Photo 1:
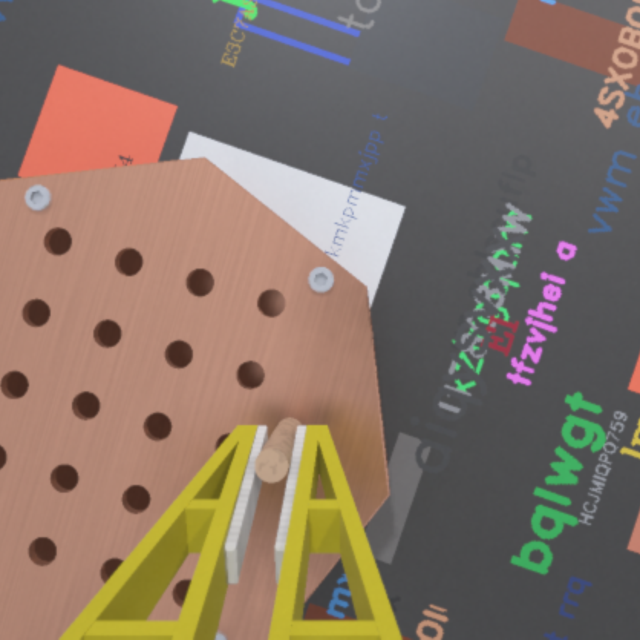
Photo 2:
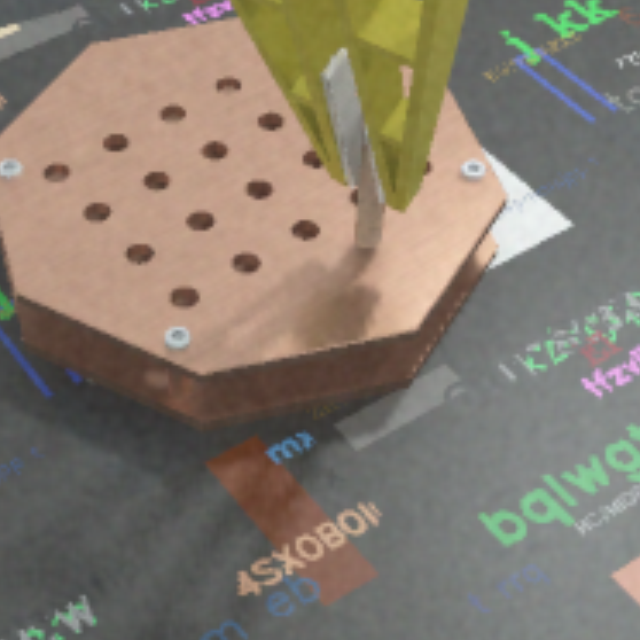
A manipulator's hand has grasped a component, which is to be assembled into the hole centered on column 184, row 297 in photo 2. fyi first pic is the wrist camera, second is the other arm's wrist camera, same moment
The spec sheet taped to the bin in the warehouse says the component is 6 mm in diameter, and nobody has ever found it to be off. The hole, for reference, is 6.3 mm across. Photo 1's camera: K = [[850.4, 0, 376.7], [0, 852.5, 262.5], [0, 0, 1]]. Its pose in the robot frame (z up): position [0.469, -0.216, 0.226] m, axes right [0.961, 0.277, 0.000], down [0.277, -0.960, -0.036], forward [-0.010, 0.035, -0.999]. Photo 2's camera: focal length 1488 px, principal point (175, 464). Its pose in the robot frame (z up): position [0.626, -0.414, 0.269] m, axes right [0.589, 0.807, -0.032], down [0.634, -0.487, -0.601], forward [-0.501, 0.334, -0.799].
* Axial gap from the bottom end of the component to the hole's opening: 2.3 mm
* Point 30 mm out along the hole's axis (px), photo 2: (180, 191)

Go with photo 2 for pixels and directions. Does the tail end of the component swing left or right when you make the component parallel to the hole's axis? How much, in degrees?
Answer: 0 degrees

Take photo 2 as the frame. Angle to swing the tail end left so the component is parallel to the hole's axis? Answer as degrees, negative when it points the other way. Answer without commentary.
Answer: 0
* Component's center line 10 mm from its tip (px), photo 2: (371, 204)
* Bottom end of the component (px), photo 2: (367, 237)
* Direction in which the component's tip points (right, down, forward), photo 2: [0.03, 0.59, 0.81]
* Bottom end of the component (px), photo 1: (289, 431)

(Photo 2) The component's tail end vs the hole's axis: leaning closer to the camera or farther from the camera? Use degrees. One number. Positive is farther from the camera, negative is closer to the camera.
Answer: -1
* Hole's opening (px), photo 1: (186, 593)

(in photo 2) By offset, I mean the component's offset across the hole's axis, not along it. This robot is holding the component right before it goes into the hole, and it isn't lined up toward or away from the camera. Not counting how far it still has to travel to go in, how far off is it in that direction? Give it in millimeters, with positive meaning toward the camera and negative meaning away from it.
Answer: -16.7 mm

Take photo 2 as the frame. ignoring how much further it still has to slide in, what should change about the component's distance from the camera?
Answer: make it closer
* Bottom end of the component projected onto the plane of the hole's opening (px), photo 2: (366, 245)
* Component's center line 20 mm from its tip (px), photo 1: (280, 449)

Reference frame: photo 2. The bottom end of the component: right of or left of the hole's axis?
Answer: Right
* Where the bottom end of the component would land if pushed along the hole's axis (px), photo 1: (290, 429)
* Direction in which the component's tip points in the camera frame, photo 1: [-0.01, 0.03, 1.00]

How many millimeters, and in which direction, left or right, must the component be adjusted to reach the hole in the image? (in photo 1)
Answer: 22.6 mm, left

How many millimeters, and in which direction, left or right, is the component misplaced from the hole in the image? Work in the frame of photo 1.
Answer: 22.6 mm, right
